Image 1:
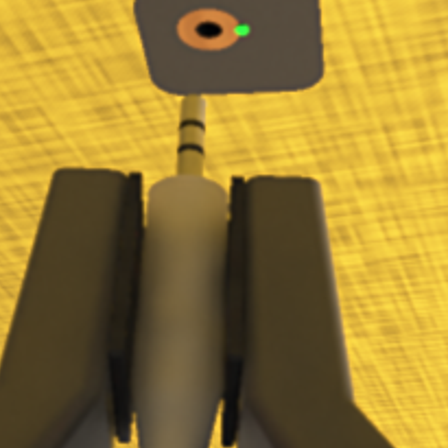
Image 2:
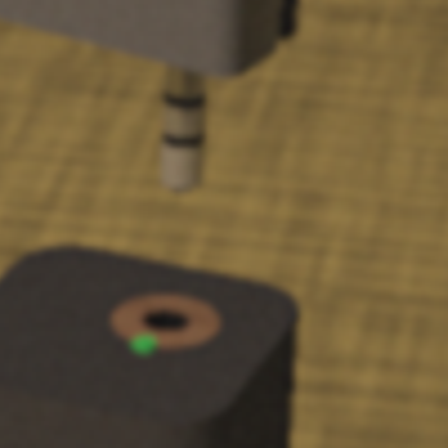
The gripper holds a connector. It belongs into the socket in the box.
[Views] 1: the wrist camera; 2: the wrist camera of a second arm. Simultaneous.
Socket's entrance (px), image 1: (208,29)
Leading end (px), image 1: (193,99)
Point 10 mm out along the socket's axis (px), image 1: (206,88)
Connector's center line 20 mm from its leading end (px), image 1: (185,244)
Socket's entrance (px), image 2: (166,321)
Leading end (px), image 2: (181,186)
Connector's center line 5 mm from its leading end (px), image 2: (183,130)
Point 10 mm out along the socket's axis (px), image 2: (170,214)
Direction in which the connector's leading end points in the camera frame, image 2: [-0.03, 0.84, 0.54]
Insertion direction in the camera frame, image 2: [-0.03, 0.84, 0.54]
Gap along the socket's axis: 11.9 mm
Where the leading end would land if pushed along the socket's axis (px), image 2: (176,313)
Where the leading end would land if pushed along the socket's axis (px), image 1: (197,28)

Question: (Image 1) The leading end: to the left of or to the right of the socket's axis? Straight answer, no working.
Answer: Left

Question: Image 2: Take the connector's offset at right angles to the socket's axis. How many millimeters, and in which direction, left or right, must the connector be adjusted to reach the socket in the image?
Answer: 0.9 mm, left

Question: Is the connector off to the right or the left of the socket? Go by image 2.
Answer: It's off to the right.
